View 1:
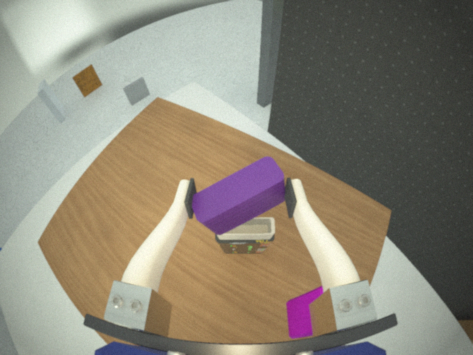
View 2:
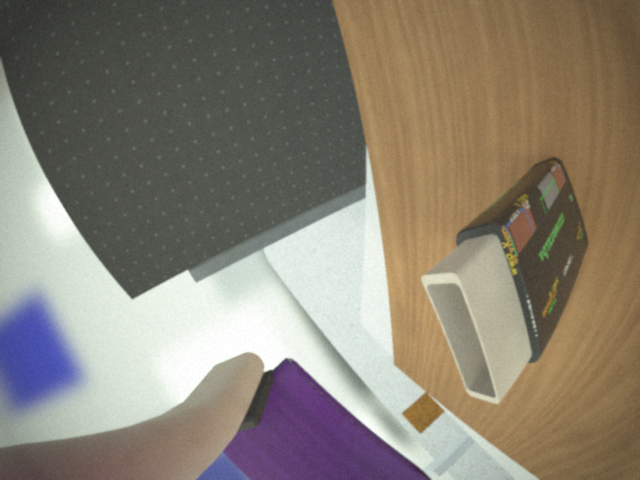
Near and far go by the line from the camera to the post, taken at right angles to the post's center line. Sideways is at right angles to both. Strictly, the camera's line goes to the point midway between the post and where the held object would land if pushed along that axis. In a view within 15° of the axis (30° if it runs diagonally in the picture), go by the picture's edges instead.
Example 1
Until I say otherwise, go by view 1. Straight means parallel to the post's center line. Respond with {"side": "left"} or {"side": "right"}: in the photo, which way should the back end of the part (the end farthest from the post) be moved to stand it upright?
{"side": "right"}
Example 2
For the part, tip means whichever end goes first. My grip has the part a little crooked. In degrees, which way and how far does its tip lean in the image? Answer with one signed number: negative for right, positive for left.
-14°
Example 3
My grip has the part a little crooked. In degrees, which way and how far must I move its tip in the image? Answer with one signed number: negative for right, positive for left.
14°
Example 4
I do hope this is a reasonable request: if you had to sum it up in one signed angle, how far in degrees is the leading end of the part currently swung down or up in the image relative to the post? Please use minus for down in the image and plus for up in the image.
-3°
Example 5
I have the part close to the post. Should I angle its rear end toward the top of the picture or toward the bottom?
Bottom
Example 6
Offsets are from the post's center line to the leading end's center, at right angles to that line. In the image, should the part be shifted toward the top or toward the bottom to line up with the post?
Toward the bottom
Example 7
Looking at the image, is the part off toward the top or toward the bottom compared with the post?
It's off toward the top of the image.
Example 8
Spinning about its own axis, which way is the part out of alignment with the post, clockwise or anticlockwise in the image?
It's out anticlockwise.
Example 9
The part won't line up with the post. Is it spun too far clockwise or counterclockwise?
It's spun 25° too far counterclockwise.
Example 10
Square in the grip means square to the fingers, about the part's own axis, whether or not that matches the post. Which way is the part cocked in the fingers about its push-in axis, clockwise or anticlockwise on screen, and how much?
anticlockwise, 24°
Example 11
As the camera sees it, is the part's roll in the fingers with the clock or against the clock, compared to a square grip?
against the clock
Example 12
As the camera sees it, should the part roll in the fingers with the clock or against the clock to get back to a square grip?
with the clock
